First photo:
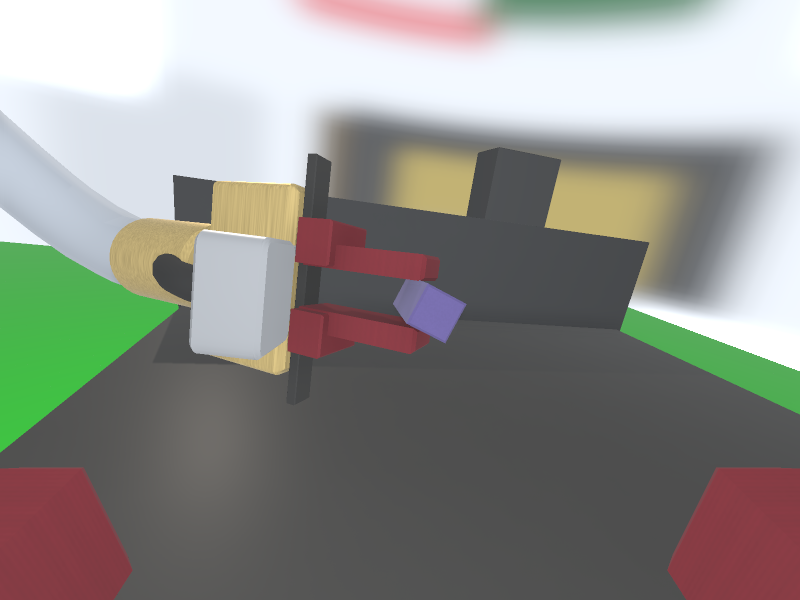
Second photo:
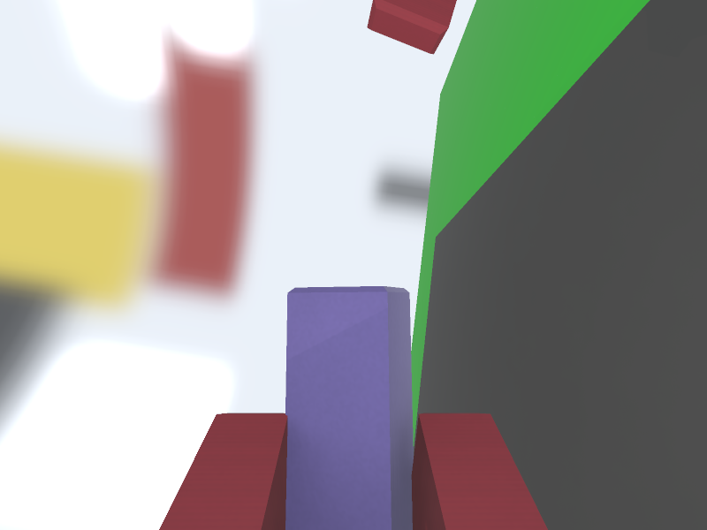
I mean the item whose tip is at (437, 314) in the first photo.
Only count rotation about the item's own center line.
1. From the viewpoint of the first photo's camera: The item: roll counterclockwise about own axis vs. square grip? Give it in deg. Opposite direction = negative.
-21
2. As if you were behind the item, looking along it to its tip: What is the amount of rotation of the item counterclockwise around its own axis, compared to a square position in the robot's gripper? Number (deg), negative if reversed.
21
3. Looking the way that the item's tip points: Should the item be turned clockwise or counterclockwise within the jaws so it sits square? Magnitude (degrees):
clockwise, 21°
